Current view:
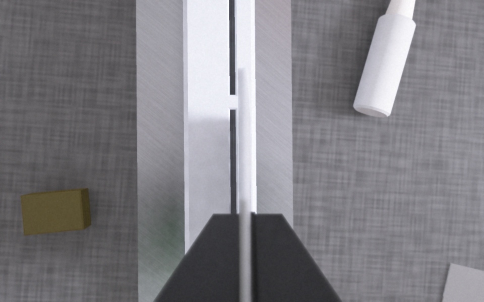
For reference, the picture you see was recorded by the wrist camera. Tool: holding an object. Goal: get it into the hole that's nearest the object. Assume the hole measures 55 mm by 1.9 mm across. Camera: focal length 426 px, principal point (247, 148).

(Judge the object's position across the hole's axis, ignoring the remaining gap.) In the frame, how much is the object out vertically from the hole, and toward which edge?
3 mm, toward the bottom edge
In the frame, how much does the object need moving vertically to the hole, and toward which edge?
3 mm, toward the top edge
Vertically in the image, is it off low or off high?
Low
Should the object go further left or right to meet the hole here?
left
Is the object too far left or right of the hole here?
right
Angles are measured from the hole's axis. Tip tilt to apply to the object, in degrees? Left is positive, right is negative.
+7°
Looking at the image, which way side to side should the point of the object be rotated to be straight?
Left
